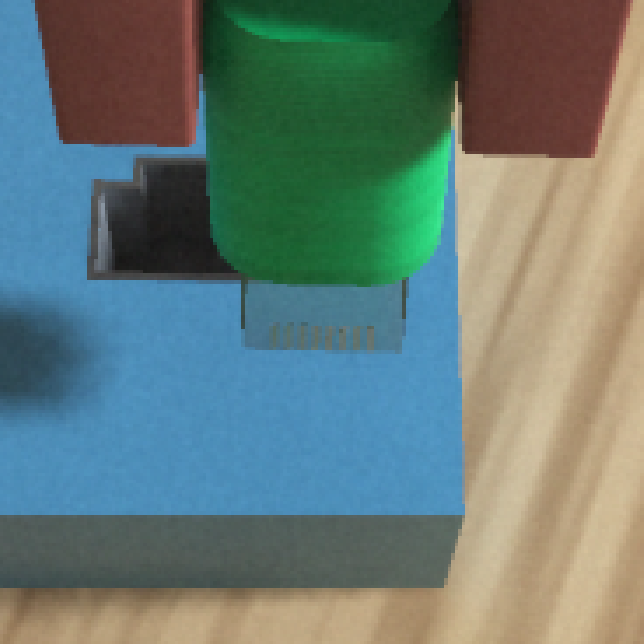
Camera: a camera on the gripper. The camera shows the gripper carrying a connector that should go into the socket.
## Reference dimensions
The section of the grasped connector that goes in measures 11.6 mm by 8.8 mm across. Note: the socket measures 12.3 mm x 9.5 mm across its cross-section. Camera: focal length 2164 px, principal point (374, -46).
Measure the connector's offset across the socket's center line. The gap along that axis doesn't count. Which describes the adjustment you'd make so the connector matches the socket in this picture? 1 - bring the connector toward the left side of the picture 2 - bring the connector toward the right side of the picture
1

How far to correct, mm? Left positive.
11 mm

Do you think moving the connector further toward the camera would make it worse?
Yes

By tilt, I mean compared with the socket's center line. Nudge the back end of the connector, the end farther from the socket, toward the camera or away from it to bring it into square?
Toward the camera
